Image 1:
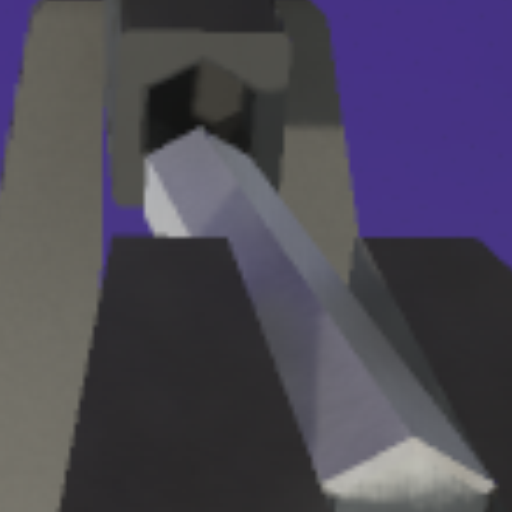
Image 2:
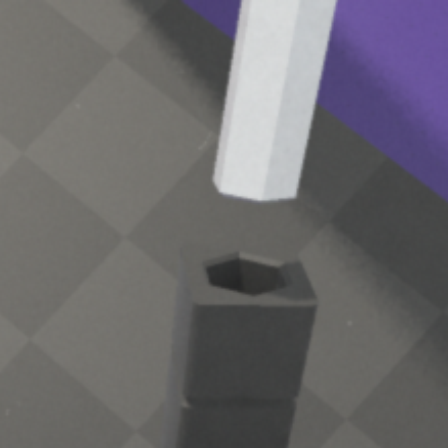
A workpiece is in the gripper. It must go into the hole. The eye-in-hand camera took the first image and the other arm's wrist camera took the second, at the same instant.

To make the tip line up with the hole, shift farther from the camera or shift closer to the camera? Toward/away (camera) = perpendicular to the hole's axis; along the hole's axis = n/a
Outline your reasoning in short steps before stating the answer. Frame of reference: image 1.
Image 1: tip at (195, 183), hole at (200, 121)
Image 2: tip at (252, 193), hole at (246, 273)
Let g be the gap along the axis, d the offset away from image 1's camera, and s the offset to the right in image 1
s ≈ -1.2 mm
In image 1 it looks 4.0 mm out along the axis: 0.32 g + 0.95 d + 0.01 s = 4.0
In image 2 it looks 7.1 mm out along the axis: 0.9 g - 0.39 d + 0.2 s = 7.1
Solving: g = 8.7 mm, d = 1.3 mm
=> closer

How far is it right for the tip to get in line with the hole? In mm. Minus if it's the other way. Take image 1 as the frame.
+1.2

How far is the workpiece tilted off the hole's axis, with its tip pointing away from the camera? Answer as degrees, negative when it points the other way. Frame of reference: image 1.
+6
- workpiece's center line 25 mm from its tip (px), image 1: (257, 285)
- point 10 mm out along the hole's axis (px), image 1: (211, 168)
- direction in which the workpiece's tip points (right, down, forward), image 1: [0.01, -0.27, 0.96]
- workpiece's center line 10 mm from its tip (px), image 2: (273, 77)
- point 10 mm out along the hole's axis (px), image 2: (261, 174)
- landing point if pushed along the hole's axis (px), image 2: (239, 280)
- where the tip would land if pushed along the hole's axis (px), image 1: (186, 141)

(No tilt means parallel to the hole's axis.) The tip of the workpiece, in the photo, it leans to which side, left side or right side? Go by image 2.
left

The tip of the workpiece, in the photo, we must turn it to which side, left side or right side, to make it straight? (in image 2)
right
